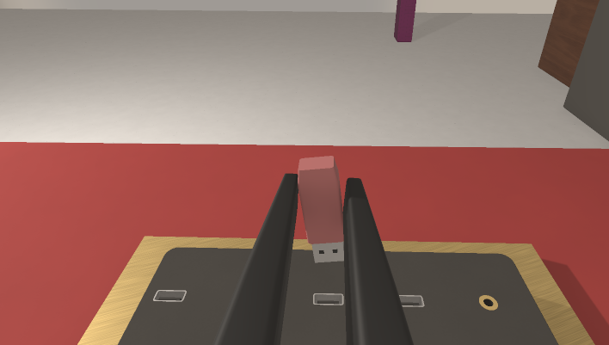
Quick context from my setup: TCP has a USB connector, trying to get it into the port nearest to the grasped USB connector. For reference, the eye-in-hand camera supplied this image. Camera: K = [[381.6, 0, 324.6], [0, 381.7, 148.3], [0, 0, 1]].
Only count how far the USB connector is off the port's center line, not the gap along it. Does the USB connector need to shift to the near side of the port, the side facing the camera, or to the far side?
far
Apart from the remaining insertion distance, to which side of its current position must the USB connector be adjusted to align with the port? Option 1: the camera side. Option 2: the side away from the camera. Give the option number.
2
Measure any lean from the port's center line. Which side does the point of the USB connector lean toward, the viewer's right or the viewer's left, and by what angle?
The viewer's right, 7°
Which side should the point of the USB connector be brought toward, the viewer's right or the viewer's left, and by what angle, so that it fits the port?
The viewer's left, 7°
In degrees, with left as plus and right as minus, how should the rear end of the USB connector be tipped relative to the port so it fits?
-7°
